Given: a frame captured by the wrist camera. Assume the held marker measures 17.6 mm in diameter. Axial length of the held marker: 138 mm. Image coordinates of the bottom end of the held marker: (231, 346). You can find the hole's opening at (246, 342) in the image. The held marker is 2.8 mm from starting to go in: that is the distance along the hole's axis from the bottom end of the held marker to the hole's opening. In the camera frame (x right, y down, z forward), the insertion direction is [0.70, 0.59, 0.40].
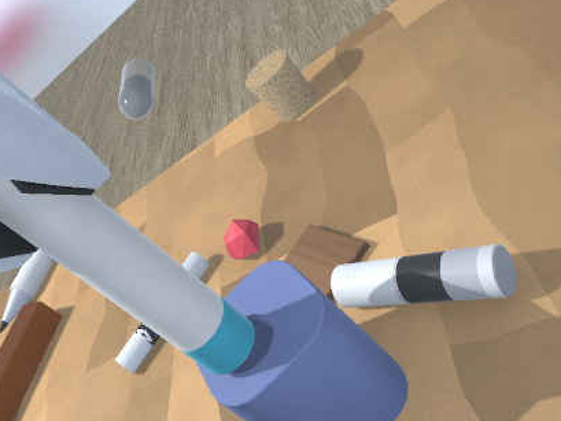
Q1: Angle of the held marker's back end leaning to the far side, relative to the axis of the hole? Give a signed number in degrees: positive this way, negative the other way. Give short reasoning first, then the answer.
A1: If it were straight, the held marker would be seen about 51° from end-on
It's seen about 51° from end-on
Its back end leans 51 - 51 = 0°
Answer: 0

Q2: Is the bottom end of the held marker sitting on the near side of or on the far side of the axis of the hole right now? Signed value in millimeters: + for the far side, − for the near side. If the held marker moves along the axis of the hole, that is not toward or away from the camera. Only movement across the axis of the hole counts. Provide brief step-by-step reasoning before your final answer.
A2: Leading end at (231, 346), hole at (246, 342)
Gap along the axis ≈ 2.8 mm
Pushed straight in, it lands at (237, 351)
Its miss has a component of 1.6 px to the far side
Scale that way ≈ 2.41 px/mm
Offset = 1.6 / 2.41 = 0.7 mm
Answer: 0.7
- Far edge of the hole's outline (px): (230, 330)
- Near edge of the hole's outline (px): (264, 356)
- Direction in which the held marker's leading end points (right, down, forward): [0.70, 0.59, 0.41]
